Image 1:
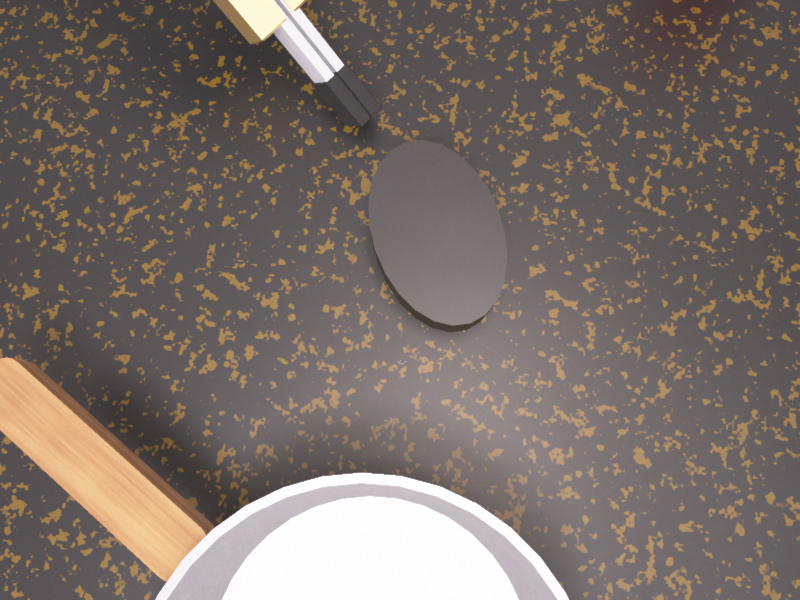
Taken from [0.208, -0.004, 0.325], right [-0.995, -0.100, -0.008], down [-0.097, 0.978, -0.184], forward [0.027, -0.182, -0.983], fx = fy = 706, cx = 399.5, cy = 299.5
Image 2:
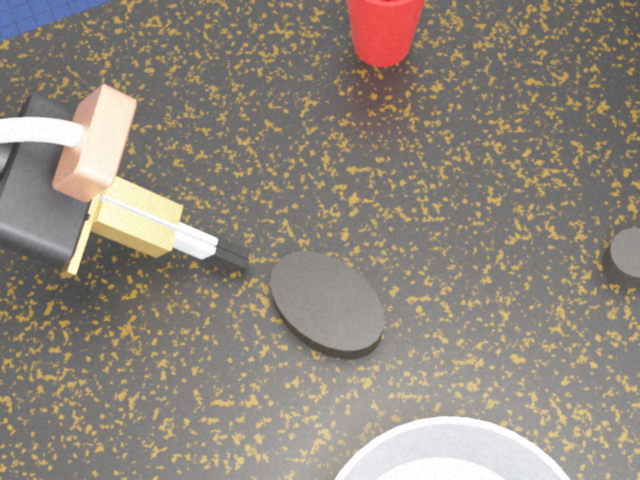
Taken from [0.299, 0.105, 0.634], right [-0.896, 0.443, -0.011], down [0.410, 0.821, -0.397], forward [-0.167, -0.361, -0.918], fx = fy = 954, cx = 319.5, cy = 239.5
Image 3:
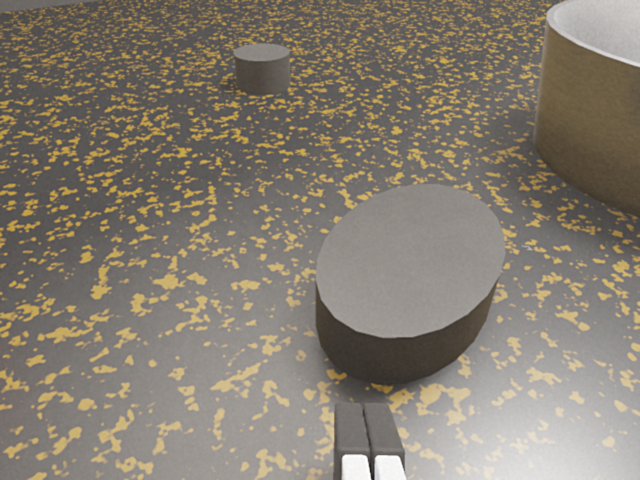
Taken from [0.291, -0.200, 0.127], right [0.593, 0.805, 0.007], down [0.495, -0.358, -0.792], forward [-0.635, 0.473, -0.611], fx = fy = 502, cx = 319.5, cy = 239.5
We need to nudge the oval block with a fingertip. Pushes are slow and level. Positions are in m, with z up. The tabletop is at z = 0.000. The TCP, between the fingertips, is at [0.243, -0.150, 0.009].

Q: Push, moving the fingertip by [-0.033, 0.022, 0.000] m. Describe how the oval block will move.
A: It slides, and turns clockwise by about 10° (seen from above).

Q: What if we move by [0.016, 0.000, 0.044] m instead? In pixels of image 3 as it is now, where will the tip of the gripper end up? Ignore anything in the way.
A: [430, 377]

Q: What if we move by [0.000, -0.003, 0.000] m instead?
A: [351, 451]
